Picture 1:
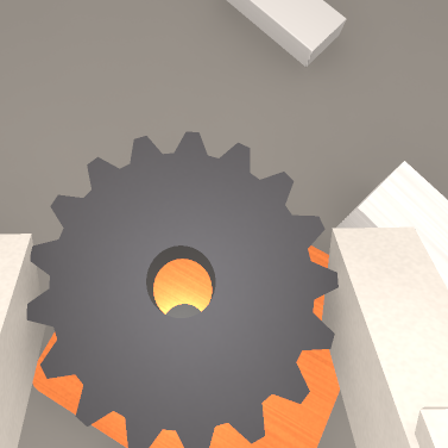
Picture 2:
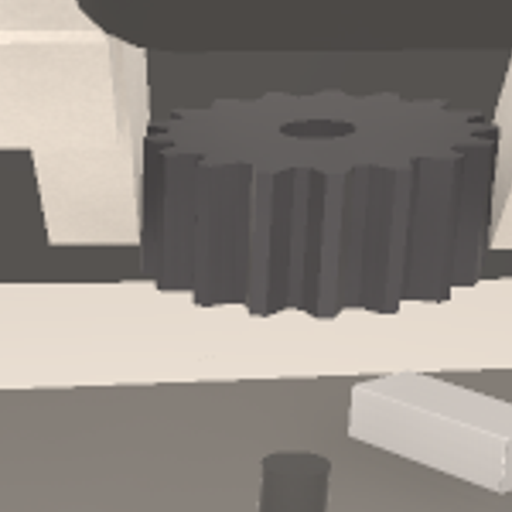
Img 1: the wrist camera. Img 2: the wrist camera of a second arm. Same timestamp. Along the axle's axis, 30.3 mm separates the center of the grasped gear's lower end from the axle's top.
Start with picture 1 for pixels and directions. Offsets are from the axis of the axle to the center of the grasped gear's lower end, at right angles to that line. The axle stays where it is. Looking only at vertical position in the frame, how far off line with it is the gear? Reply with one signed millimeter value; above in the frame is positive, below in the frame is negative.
+5.4 mm
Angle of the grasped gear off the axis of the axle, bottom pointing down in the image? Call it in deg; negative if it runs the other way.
-2.7
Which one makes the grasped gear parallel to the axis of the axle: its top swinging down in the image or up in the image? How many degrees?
up, 2.7°
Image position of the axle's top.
(184, 328)
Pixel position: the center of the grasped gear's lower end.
(182, 289)
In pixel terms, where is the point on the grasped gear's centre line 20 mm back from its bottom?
(180, 281)
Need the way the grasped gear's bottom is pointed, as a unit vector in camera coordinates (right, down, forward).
[0.03, 0.36, 0.93]
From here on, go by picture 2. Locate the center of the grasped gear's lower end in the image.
(308, 263)
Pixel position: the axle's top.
(296, 463)
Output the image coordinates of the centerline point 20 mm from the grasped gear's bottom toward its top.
(317, 129)
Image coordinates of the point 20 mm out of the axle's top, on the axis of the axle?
(306, 340)
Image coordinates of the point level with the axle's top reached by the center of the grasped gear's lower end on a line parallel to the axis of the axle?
(294, 451)
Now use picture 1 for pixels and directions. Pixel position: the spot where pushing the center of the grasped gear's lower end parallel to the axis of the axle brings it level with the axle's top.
(182, 303)
